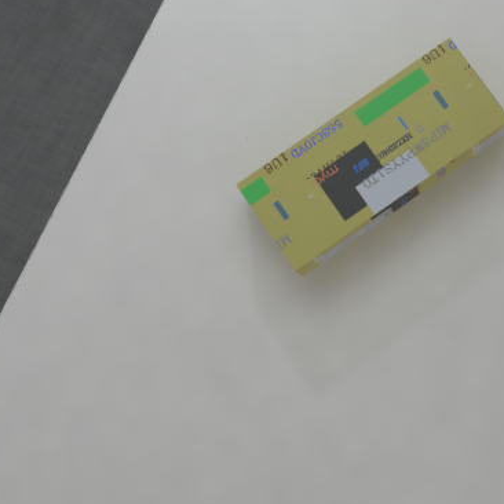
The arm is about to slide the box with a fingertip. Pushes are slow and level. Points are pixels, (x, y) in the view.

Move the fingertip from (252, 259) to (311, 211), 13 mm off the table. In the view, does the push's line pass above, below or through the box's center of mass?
Through it

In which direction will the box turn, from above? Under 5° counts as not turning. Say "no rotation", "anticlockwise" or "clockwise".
no rotation
